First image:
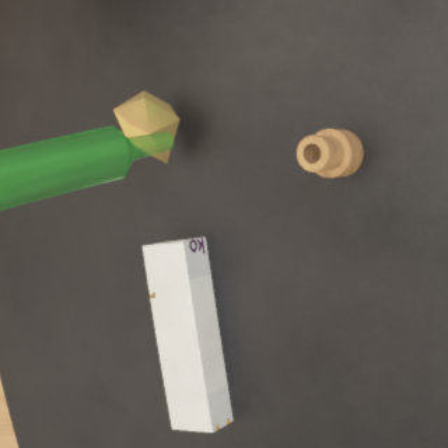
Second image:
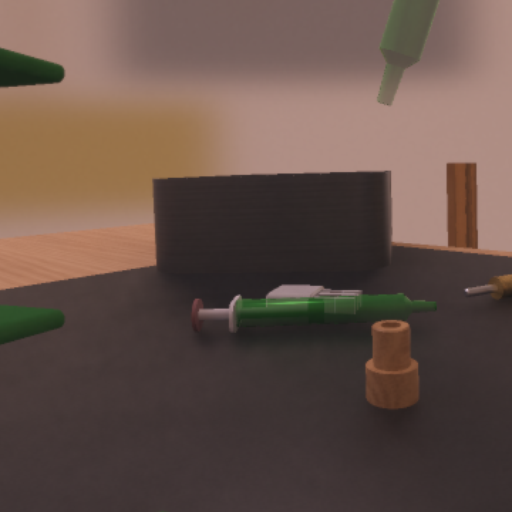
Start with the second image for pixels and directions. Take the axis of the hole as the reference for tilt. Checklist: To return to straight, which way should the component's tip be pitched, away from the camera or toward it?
The tip should be pitched 9° toward the camera.
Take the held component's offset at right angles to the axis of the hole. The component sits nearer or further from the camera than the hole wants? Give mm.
Nearer, 5.2 mm.
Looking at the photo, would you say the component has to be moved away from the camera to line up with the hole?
Yes
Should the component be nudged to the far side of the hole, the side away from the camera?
Yes
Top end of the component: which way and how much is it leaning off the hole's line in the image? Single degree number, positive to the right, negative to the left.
19°
